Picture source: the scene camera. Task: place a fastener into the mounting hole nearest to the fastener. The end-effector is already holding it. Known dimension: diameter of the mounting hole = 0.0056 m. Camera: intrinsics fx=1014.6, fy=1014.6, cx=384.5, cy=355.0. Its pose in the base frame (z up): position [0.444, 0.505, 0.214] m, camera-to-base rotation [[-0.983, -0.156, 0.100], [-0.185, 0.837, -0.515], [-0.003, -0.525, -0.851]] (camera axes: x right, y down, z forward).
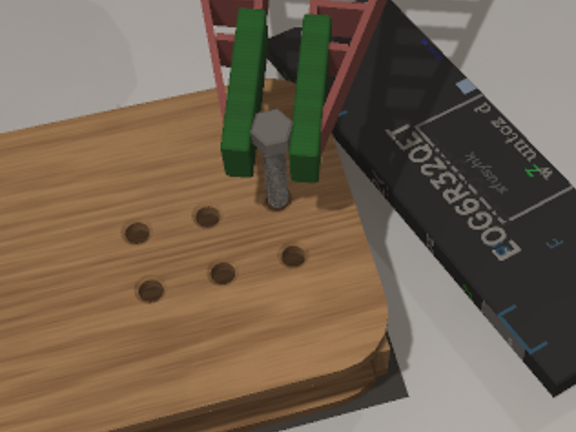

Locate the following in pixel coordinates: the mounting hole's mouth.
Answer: (276,198)
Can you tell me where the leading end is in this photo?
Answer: (277,198)
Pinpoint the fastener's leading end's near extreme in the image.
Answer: (278,207)
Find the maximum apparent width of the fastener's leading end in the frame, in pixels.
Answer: 21 px
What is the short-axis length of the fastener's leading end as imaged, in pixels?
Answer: 19 px
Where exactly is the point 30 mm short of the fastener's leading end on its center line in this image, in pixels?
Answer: (272,131)
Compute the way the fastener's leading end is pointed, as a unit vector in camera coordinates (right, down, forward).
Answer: [-0.06, 0.31, 0.95]
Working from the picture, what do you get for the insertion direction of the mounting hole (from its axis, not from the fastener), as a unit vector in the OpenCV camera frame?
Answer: [-0.05, 0.38, 0.92]
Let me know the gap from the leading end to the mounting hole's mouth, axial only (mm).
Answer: 0.3 mm
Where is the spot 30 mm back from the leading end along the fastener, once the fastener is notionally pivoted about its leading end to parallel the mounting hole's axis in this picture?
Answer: (270,122)
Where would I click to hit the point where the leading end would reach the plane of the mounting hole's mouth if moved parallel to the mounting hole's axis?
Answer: (277,199)
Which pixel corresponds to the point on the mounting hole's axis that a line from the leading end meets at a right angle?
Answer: (276,198)
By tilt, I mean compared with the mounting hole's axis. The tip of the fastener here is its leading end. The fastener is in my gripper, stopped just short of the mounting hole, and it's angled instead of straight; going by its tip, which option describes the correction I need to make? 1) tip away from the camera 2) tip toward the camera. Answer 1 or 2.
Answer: 2
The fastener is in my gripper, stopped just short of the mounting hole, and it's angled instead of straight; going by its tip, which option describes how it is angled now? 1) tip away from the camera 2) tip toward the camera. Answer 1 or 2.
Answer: 1
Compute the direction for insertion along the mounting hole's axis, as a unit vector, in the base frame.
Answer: [0.08, -0.15, -0.99]
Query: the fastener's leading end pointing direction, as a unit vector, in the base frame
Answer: [0.11, -0.22, -0.97]
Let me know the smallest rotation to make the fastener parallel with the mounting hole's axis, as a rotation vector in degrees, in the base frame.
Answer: [4, 2, 0]
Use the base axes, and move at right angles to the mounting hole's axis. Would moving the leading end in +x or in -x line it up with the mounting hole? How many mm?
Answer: +x, 0.3 mm
